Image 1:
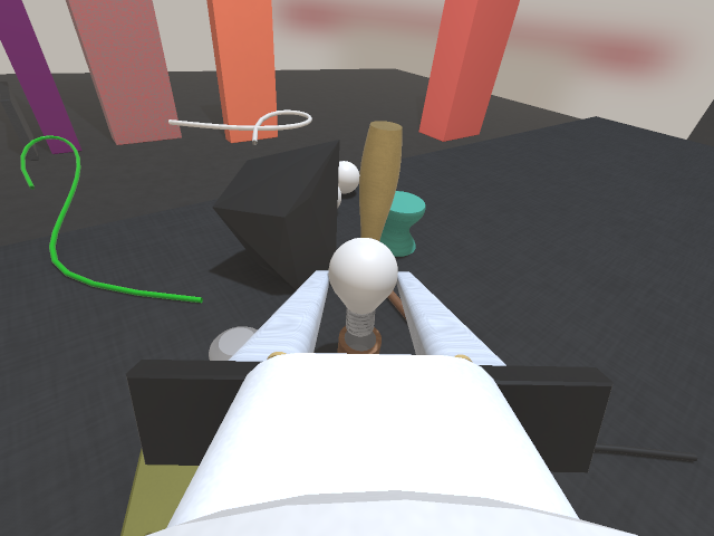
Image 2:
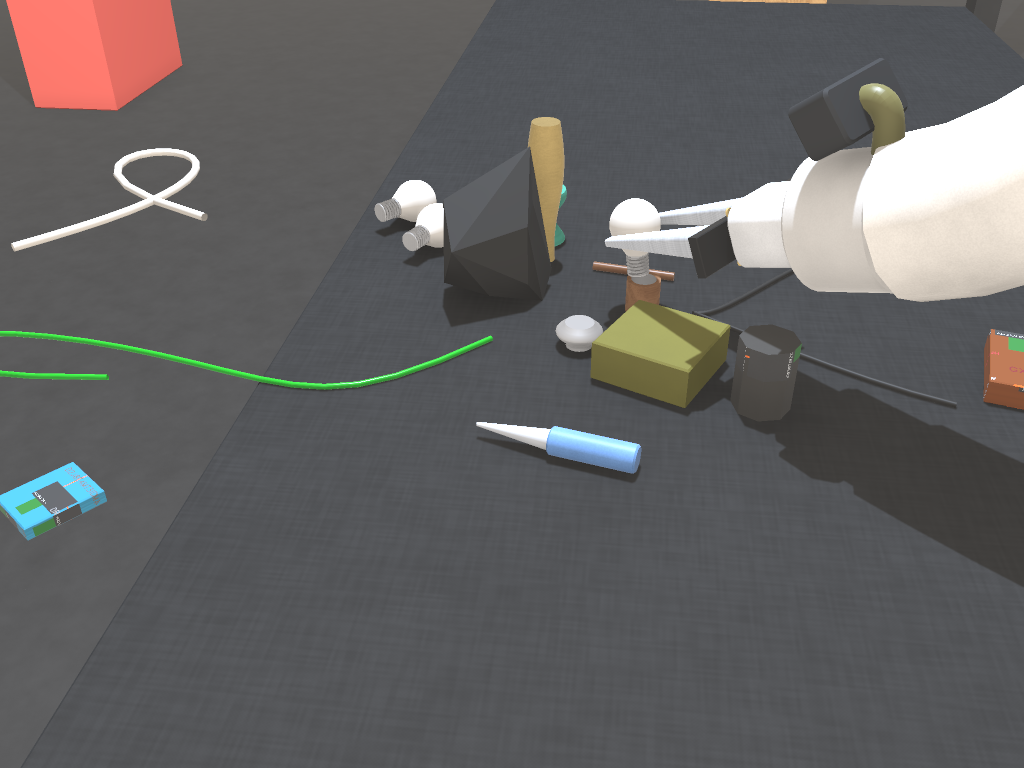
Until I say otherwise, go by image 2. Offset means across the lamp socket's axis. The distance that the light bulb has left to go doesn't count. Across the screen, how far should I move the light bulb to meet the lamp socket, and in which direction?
4 mm to the right
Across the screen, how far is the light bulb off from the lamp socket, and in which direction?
4 mm to the left
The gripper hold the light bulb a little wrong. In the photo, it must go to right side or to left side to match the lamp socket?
Right side
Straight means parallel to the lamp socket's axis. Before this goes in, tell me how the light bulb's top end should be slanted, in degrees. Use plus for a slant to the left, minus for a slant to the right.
-7°
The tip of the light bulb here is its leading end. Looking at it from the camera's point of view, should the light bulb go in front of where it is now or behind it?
front
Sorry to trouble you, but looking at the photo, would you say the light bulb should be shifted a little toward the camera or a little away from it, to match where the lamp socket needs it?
toward
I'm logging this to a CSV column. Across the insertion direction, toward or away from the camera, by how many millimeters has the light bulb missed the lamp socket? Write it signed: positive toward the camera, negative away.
-2
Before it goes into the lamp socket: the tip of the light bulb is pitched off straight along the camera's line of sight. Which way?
Toward the lens
